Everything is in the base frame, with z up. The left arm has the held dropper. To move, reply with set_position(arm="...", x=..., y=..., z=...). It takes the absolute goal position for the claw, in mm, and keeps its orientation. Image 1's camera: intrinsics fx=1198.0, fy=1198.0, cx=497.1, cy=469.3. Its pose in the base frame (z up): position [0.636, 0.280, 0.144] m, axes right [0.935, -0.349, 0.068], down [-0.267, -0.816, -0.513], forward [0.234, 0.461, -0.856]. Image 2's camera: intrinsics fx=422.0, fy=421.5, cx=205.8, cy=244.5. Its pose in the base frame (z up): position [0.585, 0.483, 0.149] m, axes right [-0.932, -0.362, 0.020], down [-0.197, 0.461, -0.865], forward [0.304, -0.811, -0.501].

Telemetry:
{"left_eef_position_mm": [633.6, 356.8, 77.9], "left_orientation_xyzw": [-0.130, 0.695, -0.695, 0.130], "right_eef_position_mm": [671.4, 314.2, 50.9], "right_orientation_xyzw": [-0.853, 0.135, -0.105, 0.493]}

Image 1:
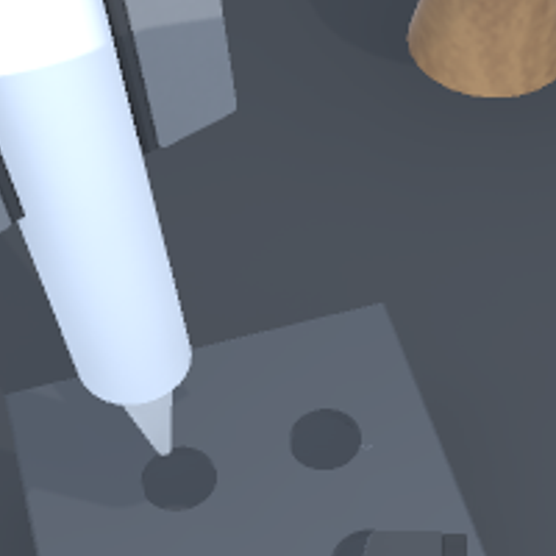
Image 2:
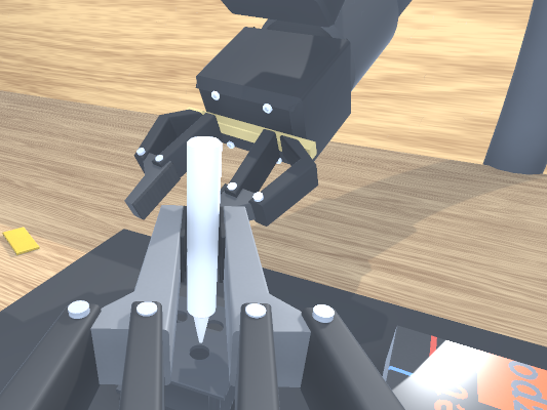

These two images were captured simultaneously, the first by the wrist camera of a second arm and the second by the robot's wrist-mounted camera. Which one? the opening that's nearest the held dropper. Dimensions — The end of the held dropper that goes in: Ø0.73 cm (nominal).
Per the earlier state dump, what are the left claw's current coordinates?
[633.6, 356.8, 77.9]

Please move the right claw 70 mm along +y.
set_position(arm="right", x=671.4, y=384.2, z=50.9)

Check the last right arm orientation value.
[-0.853, 0.135, -0.105, 0.493]
